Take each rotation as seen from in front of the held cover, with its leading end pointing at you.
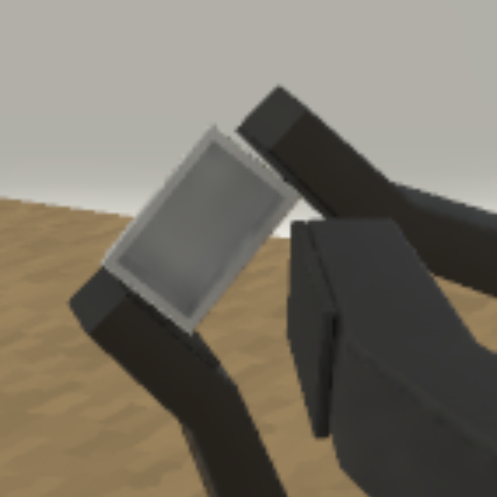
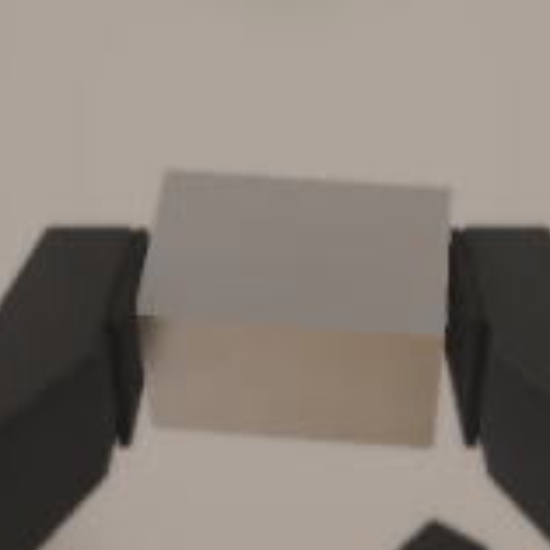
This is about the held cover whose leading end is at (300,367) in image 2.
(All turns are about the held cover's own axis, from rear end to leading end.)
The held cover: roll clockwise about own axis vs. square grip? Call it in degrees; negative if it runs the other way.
-6
